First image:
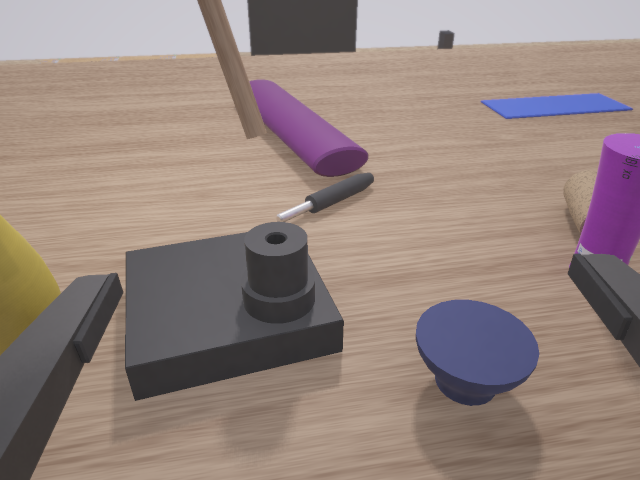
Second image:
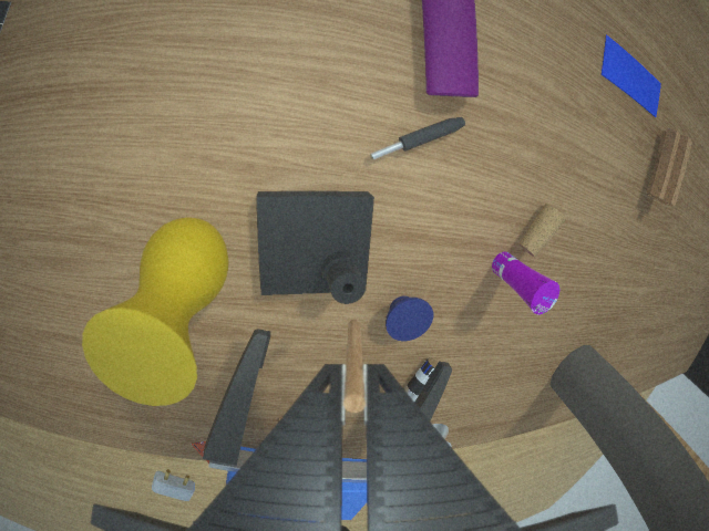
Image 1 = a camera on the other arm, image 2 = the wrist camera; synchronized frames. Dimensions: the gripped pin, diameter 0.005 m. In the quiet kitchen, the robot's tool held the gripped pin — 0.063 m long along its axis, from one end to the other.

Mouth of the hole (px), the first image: (276, 238)
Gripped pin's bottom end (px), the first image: (256, 135)
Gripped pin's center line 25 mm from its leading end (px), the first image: (217, 24)
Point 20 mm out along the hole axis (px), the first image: (272, 170)
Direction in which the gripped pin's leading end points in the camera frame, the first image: [0.30, 0.90, 0.32]
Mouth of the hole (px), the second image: (348, 288)
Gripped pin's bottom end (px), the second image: (354, 325)
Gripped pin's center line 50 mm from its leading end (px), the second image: (354, 379)
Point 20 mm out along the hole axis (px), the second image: (357, 311)
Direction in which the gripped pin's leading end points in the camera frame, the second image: [0.00, -0.11, 0.99]
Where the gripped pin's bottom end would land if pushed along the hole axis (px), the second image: (341, 289)
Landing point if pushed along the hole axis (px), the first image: (264, 240)
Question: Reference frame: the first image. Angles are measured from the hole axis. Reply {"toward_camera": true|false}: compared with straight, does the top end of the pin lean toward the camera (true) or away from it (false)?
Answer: {"toward_camera": false}
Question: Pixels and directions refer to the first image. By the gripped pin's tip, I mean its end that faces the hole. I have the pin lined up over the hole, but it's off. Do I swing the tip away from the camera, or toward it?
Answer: Away from the camera.
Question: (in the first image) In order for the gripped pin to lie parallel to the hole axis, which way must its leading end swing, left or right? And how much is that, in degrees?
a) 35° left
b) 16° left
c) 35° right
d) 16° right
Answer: b
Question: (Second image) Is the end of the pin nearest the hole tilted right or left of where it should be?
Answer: right
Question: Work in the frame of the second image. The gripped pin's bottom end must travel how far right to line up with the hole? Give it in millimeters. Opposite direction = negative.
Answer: 3.2
